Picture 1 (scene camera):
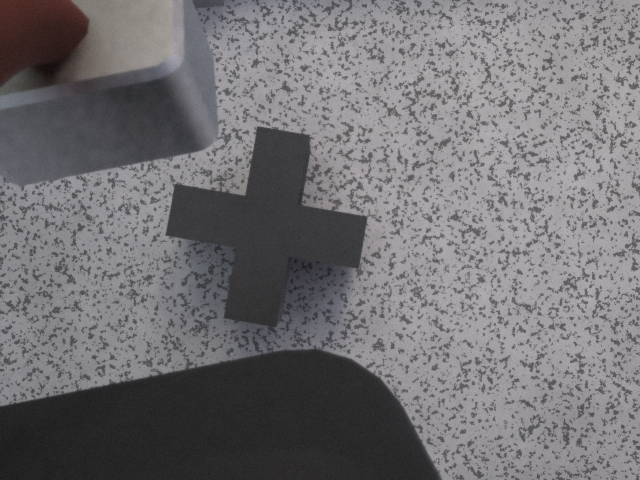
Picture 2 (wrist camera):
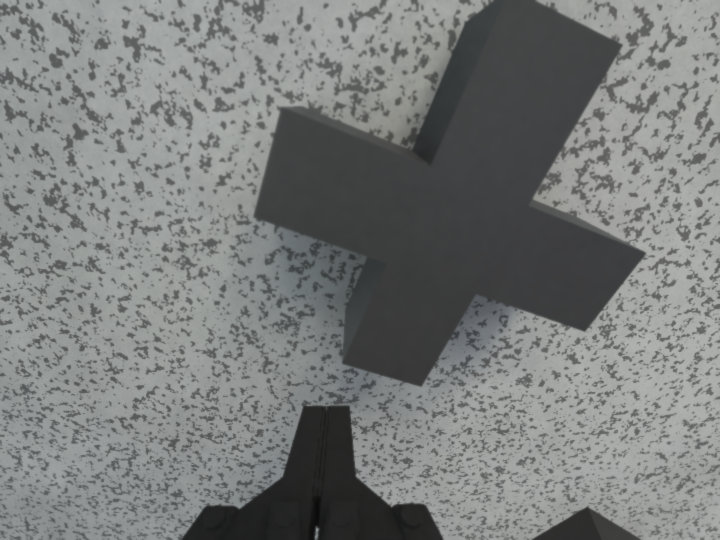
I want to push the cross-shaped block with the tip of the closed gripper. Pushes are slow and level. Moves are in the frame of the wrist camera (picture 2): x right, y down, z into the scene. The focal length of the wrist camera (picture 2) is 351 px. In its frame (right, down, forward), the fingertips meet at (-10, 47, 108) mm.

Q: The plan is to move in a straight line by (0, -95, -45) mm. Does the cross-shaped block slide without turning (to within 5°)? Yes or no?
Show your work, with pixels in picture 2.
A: The push goes from (327, 421) to (303, 5).
In picture 2, it goes mostly up.
The center of mass is at (441, 217). Projected to the push's height, it's at (448, 227).
The push's line passes left of the center of mass.
Pushing up, left of the center of mass, turns it clockwise.
Answer: No

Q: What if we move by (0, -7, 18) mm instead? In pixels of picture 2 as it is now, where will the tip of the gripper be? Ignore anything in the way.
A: (332, 380)
